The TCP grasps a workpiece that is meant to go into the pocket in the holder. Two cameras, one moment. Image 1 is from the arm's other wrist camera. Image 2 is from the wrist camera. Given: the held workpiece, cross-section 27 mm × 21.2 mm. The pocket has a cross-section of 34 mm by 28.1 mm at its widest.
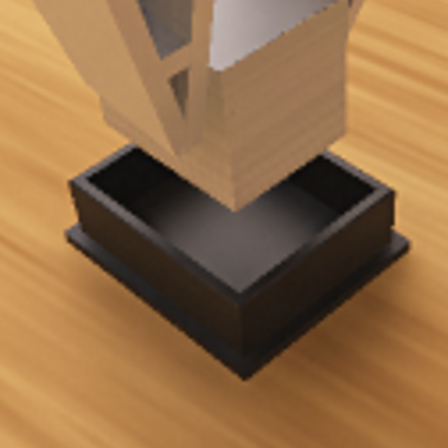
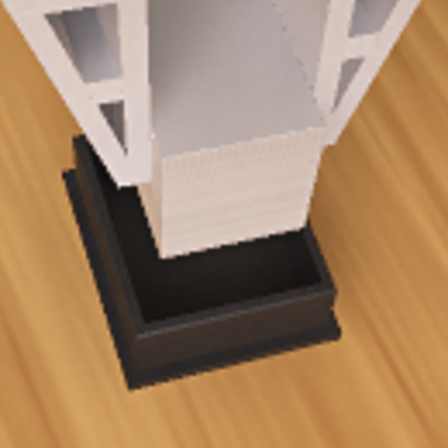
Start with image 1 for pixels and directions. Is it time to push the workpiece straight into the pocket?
Yes. It's lined up and straight, so guide it straight in.
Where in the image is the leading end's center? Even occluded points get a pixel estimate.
(224, 129)
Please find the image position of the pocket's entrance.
(229, 184)
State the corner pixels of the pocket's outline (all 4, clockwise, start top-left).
(84, 179), (220, 92), (378, 189), (239, 293)
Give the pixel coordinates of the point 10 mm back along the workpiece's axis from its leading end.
(217, 68)
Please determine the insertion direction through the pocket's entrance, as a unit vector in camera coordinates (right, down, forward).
[0.04, 0.59, 0.81]
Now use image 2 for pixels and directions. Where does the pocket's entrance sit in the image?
(202, 211)
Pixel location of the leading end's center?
(205, 167)
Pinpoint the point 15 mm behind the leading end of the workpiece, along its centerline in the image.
(210, 94)
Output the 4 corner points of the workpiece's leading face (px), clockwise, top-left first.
(110, 108), (245, 83), (303, 227), (161, 259)
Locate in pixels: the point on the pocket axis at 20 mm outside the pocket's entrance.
(209, 123)
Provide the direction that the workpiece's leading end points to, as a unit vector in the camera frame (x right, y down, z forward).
[-0.11, 0.38, 0.92]
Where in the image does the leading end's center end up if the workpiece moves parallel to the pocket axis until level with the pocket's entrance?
(202, 209)
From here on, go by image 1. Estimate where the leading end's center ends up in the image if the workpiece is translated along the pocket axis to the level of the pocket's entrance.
(230, 185)
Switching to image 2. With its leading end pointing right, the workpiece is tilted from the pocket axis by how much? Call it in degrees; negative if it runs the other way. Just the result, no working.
0
